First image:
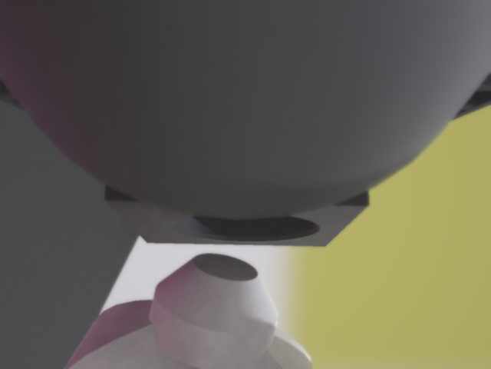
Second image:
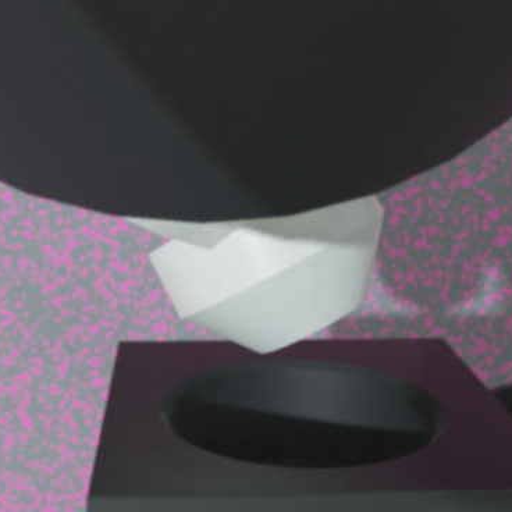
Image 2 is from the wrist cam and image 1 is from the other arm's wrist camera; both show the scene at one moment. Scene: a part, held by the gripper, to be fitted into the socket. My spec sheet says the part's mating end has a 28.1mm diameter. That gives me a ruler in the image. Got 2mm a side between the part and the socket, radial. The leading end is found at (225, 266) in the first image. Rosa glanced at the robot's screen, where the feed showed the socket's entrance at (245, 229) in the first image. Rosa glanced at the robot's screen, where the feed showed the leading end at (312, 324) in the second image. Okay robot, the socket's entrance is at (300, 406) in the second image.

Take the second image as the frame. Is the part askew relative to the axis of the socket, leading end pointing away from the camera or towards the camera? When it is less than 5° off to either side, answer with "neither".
Towards
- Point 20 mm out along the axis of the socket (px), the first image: (243, 319)
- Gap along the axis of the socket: 8.8 mm
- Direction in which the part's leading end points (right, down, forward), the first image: [0.23, -0.95, -0.20]
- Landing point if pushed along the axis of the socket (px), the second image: (311, 393)
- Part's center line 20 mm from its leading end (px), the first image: (205, 347)
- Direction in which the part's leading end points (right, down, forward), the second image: [0.46, 0.88, -0.07]
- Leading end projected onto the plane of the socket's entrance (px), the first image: (226, 227)
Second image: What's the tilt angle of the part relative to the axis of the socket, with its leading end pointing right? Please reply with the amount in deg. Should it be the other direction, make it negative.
29
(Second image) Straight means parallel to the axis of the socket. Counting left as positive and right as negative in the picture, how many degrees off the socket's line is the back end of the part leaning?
29°
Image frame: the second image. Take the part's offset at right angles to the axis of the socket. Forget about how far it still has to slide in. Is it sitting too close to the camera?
No
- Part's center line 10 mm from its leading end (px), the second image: (275, 252)
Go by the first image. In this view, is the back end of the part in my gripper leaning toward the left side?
Yes
